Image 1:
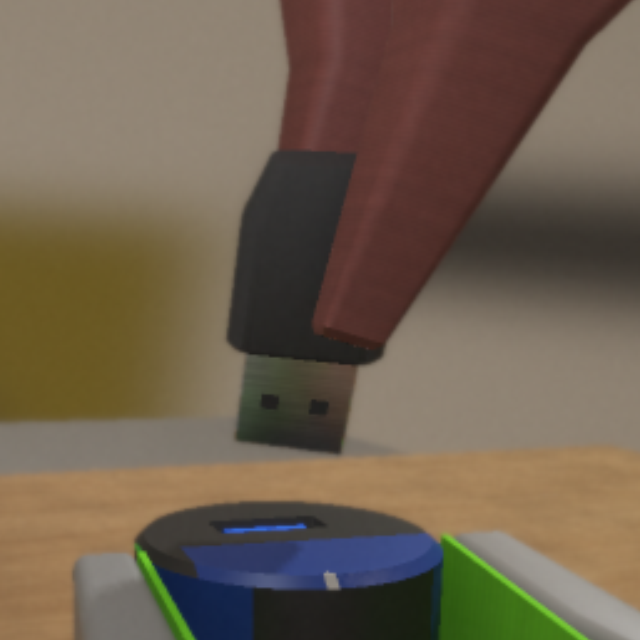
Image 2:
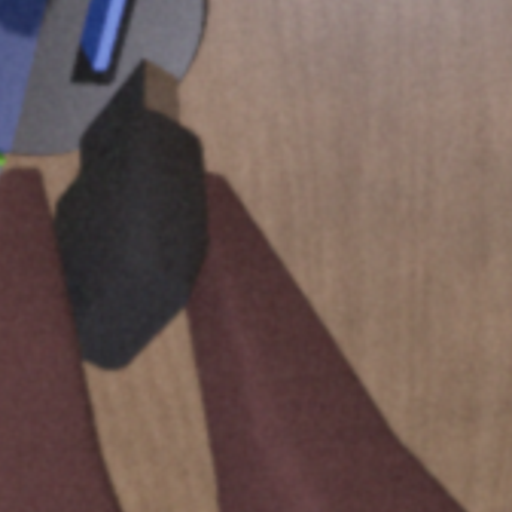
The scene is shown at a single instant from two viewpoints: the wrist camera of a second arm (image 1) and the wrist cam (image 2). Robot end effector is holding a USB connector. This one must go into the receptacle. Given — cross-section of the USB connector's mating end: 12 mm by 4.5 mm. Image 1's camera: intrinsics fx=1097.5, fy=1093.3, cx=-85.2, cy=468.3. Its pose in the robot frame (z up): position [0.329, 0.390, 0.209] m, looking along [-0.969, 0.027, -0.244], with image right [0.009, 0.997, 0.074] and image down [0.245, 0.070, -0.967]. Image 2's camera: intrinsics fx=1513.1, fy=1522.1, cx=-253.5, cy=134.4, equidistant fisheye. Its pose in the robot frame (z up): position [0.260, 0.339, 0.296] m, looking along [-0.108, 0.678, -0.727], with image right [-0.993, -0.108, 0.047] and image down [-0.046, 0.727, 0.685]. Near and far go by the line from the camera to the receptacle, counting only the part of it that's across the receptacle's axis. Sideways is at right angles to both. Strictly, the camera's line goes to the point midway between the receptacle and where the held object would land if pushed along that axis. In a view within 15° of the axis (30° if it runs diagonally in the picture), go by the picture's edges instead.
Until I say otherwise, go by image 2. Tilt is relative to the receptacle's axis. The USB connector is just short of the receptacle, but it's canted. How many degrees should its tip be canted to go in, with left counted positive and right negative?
+15°
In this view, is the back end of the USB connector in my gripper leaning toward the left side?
Yes
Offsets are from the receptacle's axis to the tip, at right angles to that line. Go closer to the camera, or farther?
Closer.
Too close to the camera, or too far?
Too far.
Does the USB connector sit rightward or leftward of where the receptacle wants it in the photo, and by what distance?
Leftward, 1 mm
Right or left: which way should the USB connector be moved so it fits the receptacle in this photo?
right
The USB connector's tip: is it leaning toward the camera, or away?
away
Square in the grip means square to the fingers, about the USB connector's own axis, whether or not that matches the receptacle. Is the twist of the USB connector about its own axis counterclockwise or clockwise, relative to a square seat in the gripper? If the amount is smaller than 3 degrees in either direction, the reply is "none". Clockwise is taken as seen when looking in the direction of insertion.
Clockwise
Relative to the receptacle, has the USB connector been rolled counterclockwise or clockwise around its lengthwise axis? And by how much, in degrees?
Clockwise, 20 degrees
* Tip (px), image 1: (287, 440)
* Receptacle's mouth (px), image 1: (267, 524)
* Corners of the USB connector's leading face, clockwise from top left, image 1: (236, 425), (342, 438), (342, 456), (233, 442)
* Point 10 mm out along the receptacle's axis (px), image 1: (267, 441)
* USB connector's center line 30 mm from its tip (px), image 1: (329, 184)
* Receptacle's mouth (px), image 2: (104, 35)
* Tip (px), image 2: (128, 107)
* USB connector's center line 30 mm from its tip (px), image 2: (126, 300)
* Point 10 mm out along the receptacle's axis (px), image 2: (132, 87)
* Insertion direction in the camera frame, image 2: [-0.10, -0.58, 0.80]
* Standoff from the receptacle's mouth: 10 mm
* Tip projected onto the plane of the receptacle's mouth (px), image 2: (101, 54)
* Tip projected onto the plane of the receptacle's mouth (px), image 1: (286, 522)
